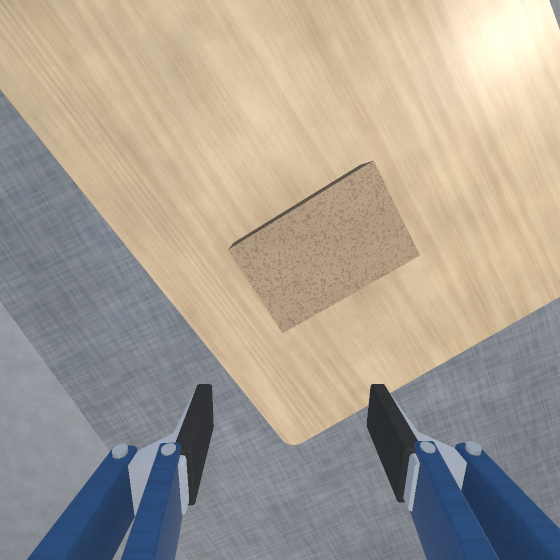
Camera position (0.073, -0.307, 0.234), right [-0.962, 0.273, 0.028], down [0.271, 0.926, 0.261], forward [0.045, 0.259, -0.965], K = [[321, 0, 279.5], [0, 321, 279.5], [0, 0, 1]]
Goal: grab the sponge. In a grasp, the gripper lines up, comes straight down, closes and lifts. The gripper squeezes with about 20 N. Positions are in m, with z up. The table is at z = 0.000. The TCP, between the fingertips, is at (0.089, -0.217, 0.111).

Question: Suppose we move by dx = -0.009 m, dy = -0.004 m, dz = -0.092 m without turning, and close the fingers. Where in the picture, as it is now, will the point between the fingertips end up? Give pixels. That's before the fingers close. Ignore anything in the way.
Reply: (294, 316)

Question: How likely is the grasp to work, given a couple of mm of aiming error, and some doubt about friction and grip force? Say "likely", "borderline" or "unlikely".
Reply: unlikely

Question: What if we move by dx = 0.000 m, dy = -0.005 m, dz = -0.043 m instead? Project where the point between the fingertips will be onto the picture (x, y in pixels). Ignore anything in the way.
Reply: (284, 349)

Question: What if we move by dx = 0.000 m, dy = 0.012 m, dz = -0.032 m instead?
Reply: (293, 385)
